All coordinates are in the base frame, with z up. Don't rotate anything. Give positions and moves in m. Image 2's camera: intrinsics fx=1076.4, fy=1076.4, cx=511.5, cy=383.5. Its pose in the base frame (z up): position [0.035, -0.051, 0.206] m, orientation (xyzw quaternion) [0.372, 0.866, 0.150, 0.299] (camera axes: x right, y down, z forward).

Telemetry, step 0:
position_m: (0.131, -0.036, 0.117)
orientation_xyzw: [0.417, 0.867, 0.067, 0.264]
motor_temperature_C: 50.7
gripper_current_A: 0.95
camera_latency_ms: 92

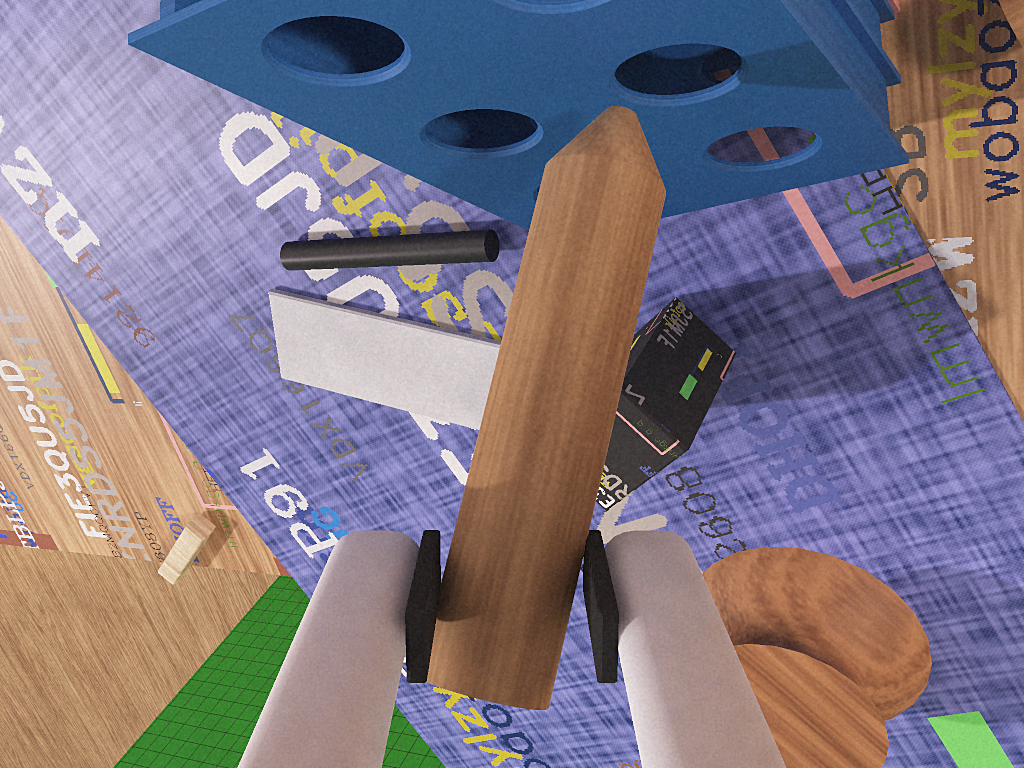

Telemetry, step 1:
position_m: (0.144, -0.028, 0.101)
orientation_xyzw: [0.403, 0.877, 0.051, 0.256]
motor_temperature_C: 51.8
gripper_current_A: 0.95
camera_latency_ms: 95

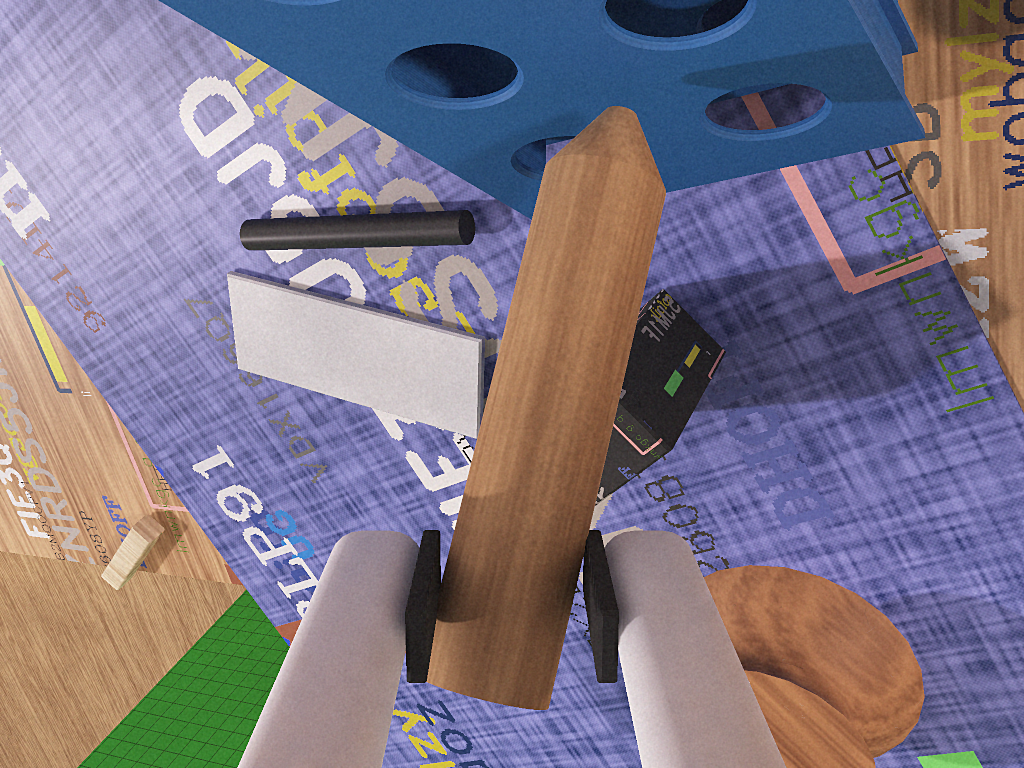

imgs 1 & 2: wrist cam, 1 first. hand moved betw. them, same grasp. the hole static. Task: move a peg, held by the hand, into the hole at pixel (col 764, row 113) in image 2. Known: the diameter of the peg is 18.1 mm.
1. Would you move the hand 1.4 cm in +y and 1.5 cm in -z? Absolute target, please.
(0.144, -0.014, 0.086)
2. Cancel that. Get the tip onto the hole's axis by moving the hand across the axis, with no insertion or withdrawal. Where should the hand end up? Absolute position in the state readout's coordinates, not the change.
(0.139, -0.009, 0.084)
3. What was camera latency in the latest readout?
95 ms
